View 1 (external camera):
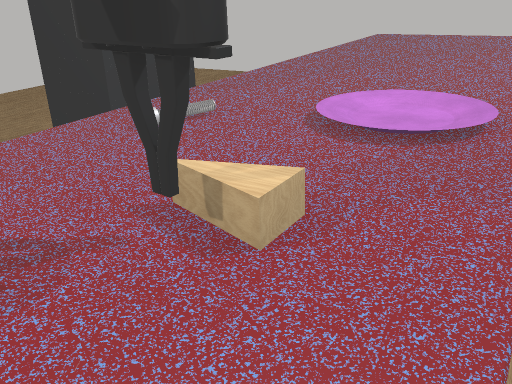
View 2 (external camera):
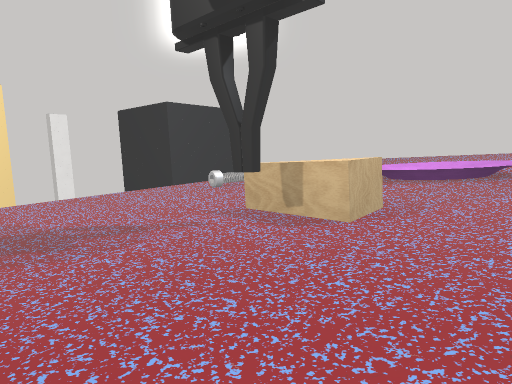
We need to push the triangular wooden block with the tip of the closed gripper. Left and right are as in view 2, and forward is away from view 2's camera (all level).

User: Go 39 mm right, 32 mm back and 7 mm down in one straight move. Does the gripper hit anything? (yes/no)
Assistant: no
